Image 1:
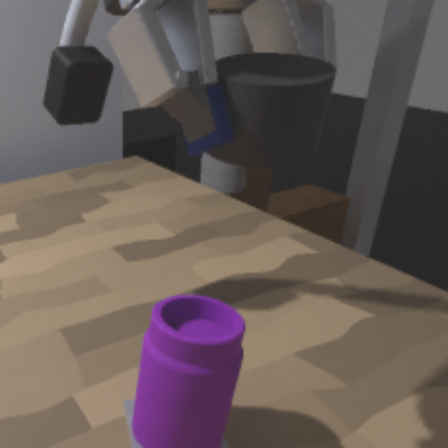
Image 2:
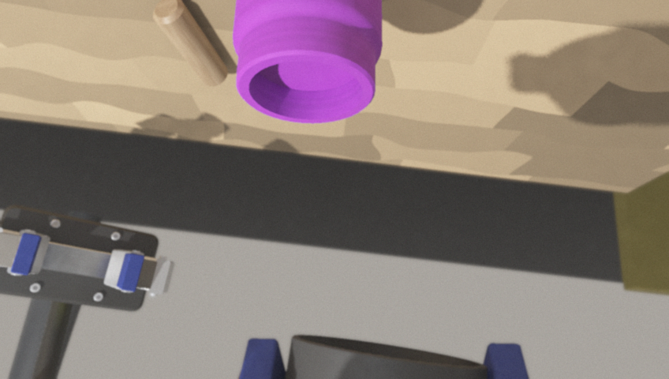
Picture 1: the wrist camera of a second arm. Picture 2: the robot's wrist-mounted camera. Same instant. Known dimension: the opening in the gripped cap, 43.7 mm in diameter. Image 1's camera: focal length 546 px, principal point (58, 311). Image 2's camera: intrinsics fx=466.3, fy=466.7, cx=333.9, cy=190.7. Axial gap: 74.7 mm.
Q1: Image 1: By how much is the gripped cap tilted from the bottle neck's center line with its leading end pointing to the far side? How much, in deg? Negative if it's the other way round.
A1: 8
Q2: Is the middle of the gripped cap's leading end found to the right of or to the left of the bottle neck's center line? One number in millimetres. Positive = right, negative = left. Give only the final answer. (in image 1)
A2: 9.7
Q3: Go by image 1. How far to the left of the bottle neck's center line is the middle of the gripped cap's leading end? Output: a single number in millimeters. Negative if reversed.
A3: -9.7
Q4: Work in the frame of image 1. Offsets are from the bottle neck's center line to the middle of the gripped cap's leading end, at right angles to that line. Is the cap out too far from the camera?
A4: Yes
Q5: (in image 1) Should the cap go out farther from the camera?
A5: No
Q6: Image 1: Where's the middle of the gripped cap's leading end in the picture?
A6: (256, 145)
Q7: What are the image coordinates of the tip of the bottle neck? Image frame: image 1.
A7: (198, 316)
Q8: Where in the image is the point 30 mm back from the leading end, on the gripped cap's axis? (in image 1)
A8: (270, 71)
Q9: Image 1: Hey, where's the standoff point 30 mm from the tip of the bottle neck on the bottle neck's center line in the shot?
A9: (209, 258)
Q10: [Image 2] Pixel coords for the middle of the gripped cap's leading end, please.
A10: (387, 349)
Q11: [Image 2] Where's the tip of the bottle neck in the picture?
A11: (306, 93)
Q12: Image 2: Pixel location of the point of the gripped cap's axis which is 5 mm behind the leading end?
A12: (384, 370)
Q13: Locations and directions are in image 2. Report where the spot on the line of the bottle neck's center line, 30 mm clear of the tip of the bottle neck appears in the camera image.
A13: (302, 185)
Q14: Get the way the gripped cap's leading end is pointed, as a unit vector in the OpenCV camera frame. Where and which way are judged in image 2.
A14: [0.14, -0.96, 0.24]
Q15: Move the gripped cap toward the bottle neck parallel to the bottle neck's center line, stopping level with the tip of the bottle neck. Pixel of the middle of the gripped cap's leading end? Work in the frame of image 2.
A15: (383, 80)
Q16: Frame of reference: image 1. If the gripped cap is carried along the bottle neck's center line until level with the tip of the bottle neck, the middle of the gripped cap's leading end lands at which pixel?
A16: (223, 297)
